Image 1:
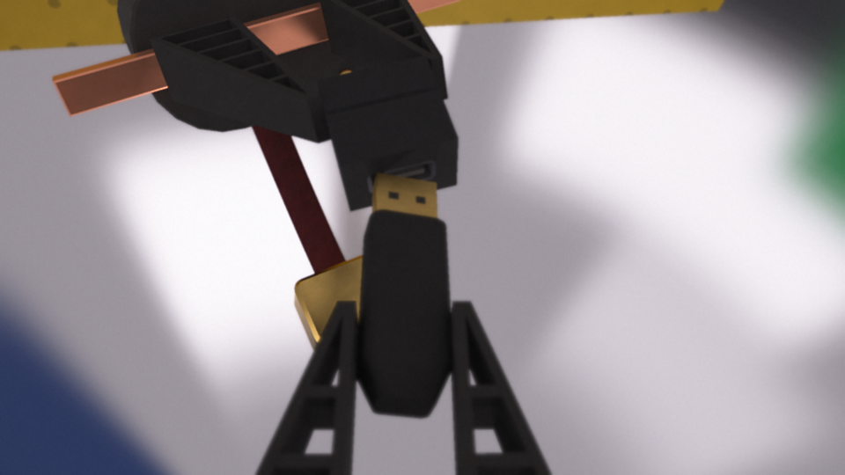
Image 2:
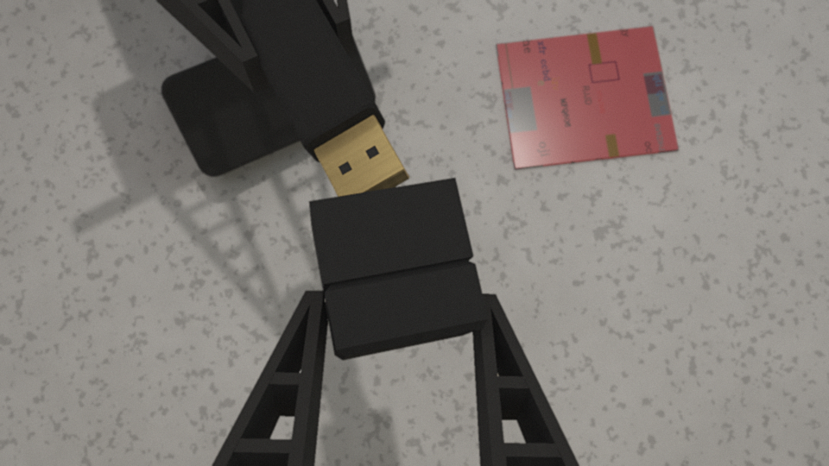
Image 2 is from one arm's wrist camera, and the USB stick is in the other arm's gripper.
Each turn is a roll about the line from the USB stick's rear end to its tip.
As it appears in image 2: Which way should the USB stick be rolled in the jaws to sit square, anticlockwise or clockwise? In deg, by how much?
clockwise, 13°

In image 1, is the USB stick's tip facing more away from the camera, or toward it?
away

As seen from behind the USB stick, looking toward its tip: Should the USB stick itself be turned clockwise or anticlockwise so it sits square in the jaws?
anticlockwise
